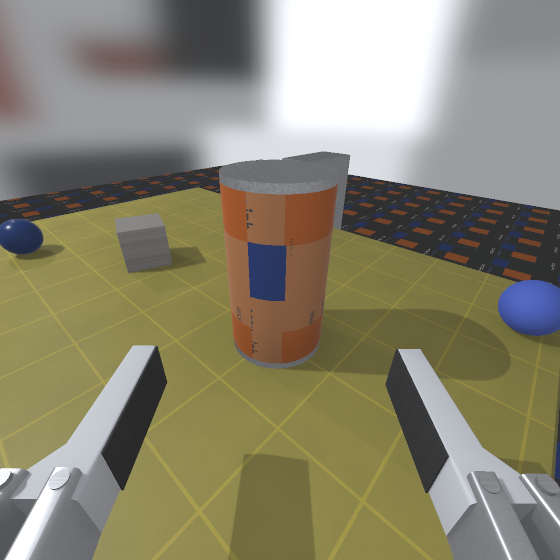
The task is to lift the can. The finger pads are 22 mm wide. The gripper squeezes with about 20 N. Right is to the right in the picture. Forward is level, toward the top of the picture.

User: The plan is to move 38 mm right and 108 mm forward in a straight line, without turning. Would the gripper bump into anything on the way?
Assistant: Yes.
